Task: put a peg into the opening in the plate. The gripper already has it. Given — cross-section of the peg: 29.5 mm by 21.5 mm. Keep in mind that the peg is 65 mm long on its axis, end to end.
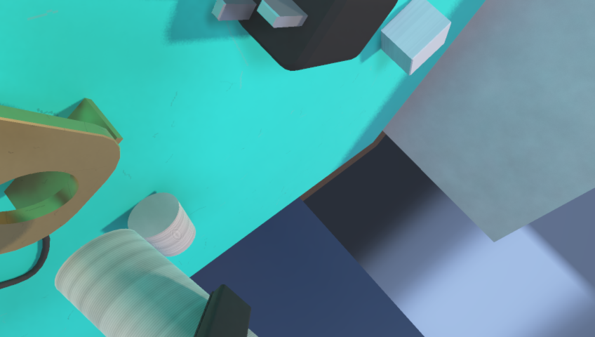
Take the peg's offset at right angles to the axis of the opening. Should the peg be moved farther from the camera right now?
No
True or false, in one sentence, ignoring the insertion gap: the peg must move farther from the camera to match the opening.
False, it must not move farther from the camera.
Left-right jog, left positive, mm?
4.8 mm
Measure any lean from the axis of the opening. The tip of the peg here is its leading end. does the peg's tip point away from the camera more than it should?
yes
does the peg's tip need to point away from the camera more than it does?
no
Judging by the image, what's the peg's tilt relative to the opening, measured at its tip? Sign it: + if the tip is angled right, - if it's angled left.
-9°
